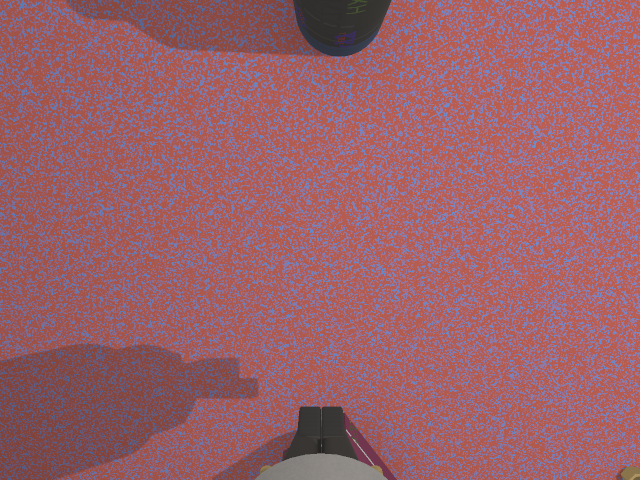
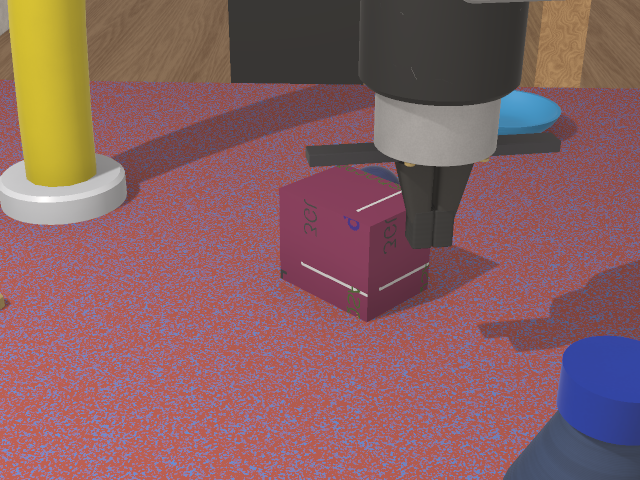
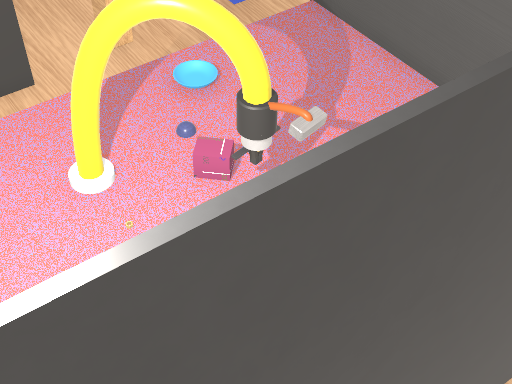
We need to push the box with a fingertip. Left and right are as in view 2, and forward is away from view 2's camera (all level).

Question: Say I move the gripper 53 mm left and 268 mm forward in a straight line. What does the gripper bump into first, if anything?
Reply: Nothing
